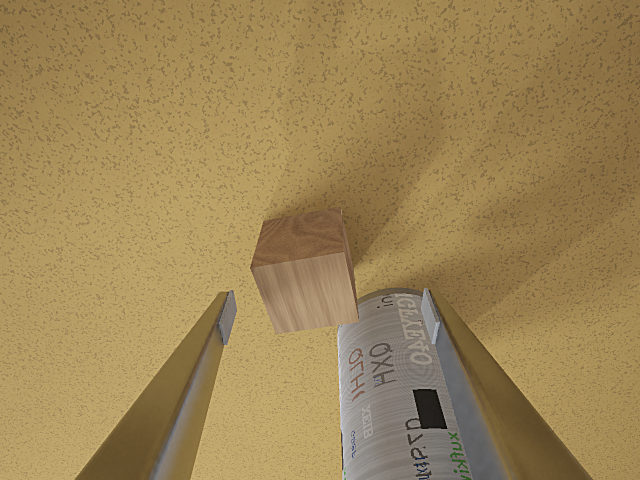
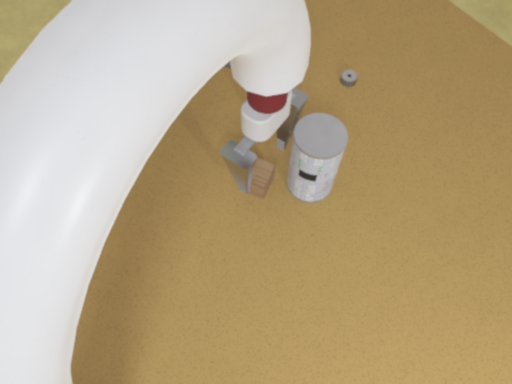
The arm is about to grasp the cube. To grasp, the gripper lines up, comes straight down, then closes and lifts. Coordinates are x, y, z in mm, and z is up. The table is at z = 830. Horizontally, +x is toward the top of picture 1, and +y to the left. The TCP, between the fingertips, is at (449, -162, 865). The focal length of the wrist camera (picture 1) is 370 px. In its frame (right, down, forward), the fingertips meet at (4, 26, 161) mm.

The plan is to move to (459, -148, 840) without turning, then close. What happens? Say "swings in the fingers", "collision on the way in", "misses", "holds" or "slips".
holds

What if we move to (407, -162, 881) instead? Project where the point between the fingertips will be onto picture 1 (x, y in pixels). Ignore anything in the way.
(327, 391)

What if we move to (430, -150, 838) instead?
(304, 292)

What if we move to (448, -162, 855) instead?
(328, 286)

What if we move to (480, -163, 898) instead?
(332, 293)
